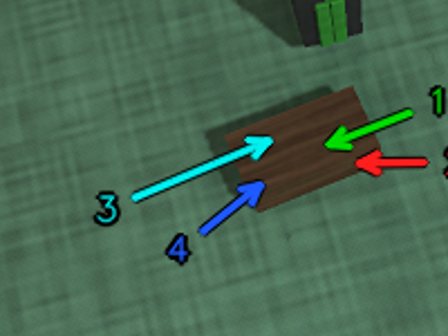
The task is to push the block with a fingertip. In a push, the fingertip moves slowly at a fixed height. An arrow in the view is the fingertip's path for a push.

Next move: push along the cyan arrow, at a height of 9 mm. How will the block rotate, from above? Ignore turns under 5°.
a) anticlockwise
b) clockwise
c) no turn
b
